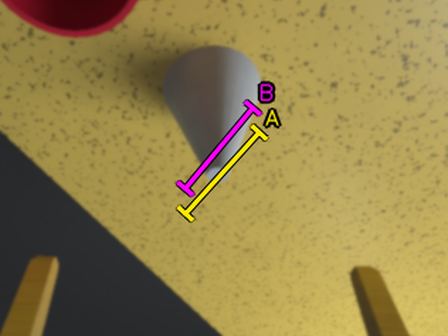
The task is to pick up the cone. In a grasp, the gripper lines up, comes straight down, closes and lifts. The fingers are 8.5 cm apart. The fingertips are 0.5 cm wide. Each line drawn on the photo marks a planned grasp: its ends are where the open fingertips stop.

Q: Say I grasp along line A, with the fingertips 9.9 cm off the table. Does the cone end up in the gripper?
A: No.
